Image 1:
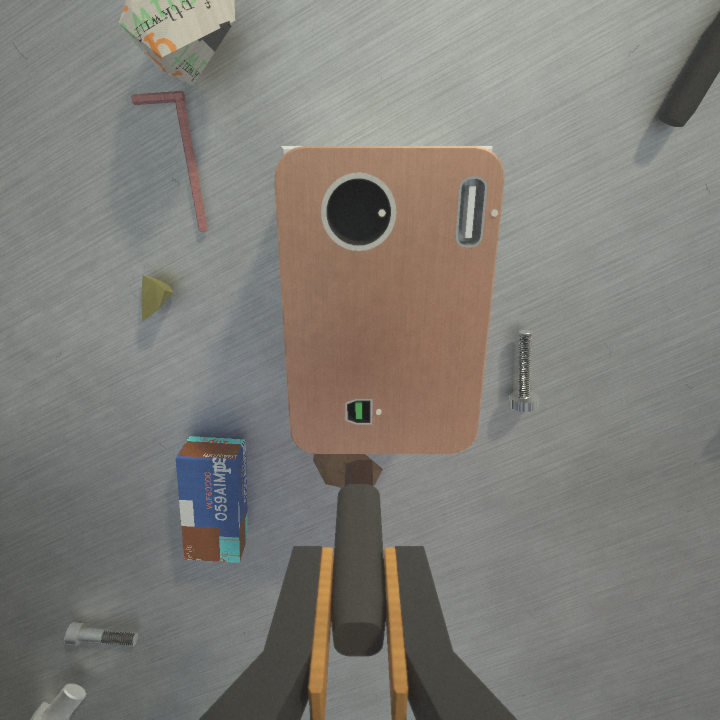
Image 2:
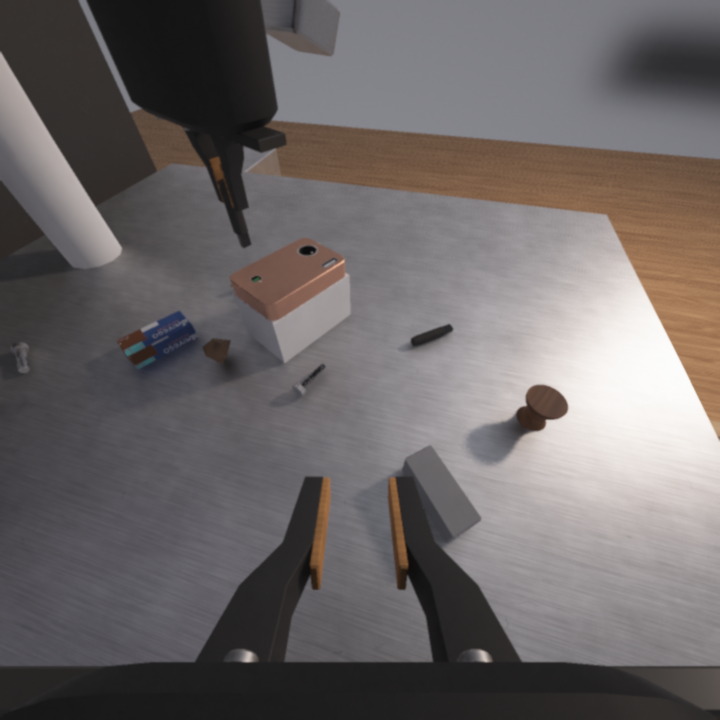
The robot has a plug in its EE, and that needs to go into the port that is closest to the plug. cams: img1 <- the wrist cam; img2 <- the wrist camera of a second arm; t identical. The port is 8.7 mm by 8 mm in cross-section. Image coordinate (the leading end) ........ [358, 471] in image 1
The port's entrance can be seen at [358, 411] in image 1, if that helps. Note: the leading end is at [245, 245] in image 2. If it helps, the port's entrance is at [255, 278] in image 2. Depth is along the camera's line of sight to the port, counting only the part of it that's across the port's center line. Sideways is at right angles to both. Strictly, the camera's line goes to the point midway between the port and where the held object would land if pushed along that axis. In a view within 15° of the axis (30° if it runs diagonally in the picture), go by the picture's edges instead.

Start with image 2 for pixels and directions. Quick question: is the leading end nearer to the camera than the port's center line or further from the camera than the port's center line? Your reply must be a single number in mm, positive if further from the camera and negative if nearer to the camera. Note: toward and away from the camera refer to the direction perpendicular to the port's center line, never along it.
0
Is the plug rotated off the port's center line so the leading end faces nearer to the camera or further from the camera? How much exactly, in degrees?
0°
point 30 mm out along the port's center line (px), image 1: [358, 461]
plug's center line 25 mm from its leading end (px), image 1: [358, 535]
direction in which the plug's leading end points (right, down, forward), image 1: [0.00, -0.38, 0.92]
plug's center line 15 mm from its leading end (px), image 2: [240, 228]
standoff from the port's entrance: 35 mm
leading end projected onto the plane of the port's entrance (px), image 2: [255, 278]
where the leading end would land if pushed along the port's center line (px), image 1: [359, 411]
